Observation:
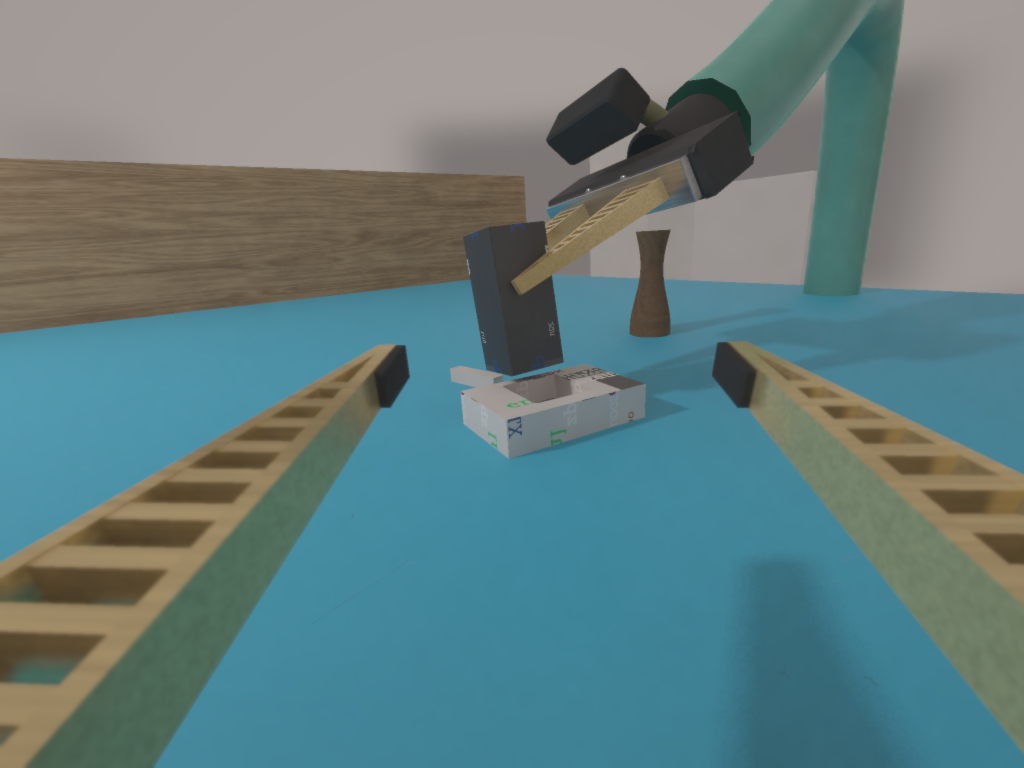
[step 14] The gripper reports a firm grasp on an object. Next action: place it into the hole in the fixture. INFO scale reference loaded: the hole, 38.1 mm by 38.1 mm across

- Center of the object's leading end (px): [524, 366]
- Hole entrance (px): [546, 387]
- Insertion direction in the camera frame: [0.05, 0.95, 0.30]
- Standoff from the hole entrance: 7.3 mm
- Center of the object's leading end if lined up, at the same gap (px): [545, 375]
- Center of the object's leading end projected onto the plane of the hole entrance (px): [524, 377]
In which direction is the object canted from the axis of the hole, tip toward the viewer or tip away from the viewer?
Toward
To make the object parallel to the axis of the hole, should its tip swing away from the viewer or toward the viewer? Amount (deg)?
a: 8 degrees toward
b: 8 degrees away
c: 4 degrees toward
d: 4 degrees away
d
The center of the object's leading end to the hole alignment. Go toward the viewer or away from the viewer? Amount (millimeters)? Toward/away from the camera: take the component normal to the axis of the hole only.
Toward, 21.3 mm
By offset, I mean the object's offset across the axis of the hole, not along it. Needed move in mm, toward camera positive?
21.3 mm
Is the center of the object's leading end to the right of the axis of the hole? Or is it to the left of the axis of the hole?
Left
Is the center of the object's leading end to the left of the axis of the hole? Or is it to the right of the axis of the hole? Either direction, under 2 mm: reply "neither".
Left
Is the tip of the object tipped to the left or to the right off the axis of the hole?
Right
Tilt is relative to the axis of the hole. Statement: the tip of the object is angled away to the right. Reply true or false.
true
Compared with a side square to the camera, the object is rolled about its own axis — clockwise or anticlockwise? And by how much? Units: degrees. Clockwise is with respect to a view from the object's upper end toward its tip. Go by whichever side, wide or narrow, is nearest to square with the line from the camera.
Anticlockwise, 28 degrees
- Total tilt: 7 degrees
